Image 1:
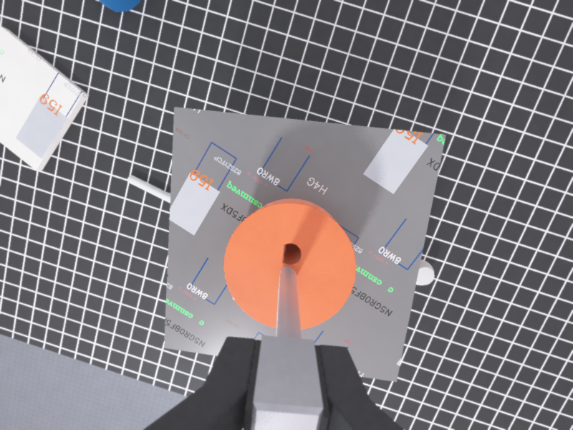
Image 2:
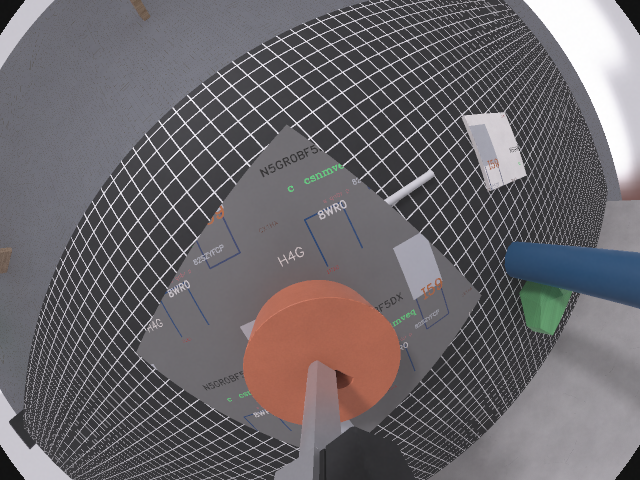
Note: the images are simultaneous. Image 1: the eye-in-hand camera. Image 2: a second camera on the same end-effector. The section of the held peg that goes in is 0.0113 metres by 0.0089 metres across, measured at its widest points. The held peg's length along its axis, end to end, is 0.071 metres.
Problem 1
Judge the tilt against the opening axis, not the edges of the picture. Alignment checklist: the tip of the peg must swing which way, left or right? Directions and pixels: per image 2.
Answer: left
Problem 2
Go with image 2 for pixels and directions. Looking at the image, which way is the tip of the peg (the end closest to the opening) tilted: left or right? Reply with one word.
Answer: right
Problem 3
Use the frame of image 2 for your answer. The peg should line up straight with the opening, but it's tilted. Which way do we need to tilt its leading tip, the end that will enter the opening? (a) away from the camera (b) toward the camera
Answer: b
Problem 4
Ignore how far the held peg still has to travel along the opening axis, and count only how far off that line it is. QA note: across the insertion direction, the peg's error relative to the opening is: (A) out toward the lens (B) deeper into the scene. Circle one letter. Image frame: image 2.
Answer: A
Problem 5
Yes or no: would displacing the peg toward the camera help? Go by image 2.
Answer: No
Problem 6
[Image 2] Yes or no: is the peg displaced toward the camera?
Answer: Yes
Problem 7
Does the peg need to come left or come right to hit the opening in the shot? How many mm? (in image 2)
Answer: Right, 6 mm
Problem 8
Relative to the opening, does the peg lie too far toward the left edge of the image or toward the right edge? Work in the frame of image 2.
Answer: It lies too far toward the left edge.
